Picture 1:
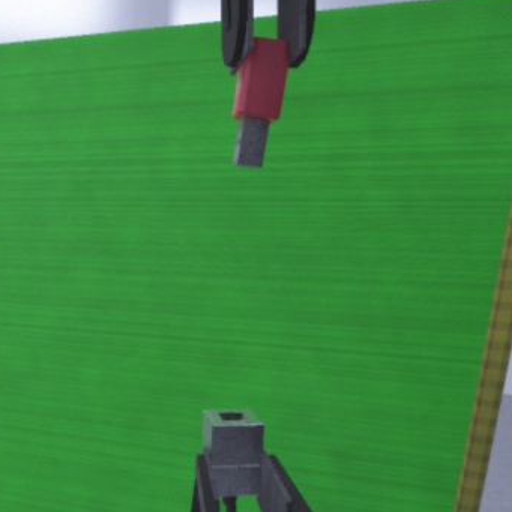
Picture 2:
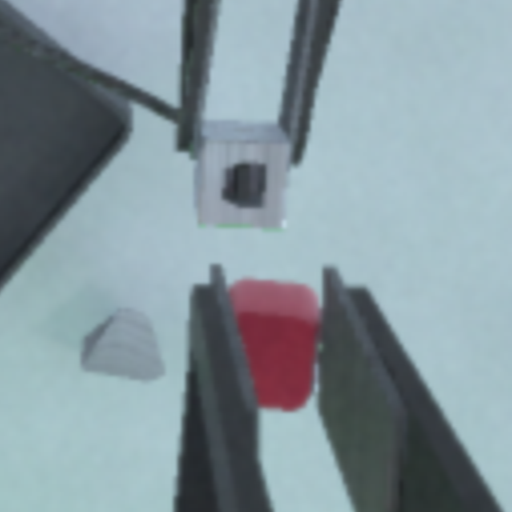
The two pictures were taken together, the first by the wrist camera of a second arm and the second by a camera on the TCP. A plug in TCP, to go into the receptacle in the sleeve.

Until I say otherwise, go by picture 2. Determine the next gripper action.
Tilt the plug's tail end 6.3° right and 5.0° down in the image, pivoting on its tip. Shift the plug 2.2 mm right and 2.6 mm up in the image. Then guide it straight in.
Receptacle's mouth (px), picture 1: (232, 416)
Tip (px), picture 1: (247, 166)
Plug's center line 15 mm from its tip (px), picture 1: (257, 107)
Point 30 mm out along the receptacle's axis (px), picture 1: (236, 320)
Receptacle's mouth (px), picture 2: (244, 184)
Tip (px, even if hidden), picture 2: (271, 311)
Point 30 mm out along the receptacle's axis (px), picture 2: (258, 221)
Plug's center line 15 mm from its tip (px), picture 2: (269, 334)
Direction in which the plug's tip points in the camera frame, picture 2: [0.15, -0.10, 0.98]
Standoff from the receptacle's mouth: 73.2 mm
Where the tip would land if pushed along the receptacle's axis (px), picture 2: (231, 198)
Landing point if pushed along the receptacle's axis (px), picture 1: (237, 413)

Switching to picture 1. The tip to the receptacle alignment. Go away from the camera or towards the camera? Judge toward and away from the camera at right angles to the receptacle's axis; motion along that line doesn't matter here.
Towards

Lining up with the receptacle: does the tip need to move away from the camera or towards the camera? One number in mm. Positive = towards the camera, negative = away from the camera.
3.1

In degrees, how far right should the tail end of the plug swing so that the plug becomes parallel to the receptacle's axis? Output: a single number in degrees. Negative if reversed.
-7.4
